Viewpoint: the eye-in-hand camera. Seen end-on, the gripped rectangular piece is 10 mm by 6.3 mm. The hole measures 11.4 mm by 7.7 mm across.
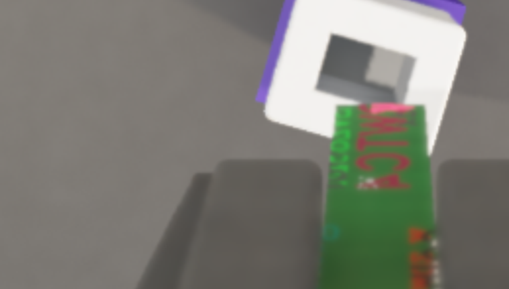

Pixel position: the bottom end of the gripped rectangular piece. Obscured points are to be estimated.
(380, 127)

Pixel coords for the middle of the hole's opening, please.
(365, 73)

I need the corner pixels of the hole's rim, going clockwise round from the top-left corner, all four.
(330, 32), (417, 57), (400, 115), (313, 90)

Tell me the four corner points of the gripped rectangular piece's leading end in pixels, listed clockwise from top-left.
(341, 106), (420, 106), (419, 148), (341, 148)

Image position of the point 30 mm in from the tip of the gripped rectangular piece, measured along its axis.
(379, 264)

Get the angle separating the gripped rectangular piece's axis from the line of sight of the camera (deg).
24 degrees

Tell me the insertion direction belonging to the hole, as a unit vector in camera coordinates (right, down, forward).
[-0.05, -0.08, 1.00]

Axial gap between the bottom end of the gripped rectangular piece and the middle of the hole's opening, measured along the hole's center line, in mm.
Can't tell exactly from nearly end-on: roughly 15 to 32 mm. A side view would settle it.

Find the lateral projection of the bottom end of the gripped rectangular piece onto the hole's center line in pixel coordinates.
(370, 97)

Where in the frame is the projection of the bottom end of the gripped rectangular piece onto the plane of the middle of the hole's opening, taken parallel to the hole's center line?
(374, 101)

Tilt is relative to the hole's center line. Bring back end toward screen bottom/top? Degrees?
Toward screen top, 13°

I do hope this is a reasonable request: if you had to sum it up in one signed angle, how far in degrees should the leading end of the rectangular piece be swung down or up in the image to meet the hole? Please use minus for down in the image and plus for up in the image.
-13°

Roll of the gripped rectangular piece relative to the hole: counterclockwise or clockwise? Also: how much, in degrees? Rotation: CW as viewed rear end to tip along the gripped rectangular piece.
Counterclockwise, 17 degrees

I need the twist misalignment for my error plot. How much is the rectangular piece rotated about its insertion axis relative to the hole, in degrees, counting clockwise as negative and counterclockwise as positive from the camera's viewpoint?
17°

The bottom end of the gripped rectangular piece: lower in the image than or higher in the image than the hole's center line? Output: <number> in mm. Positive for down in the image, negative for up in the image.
+3

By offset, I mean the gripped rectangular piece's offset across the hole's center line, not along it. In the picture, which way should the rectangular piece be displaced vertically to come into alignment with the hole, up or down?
Up

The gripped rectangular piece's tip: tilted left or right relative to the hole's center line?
Right

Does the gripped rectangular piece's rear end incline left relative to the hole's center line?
Yes

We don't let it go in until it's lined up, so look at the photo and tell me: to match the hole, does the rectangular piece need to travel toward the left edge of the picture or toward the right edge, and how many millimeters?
Toward the left edge, 1 mm
